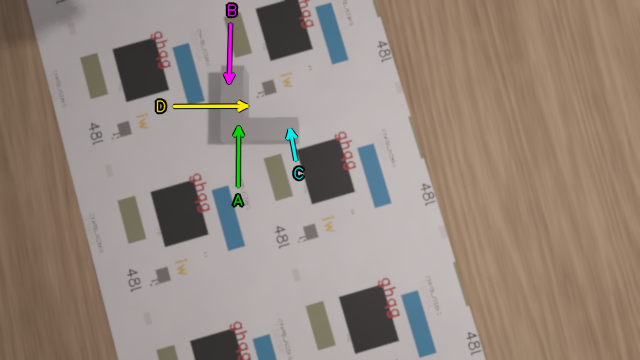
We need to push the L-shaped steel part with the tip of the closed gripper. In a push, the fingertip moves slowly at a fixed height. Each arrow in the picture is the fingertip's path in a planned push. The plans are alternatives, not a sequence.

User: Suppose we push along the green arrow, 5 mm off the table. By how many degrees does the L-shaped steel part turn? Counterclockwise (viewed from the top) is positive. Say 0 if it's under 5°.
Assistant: -29

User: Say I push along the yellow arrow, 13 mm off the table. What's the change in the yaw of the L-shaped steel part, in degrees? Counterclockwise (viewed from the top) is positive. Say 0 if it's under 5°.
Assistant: -36
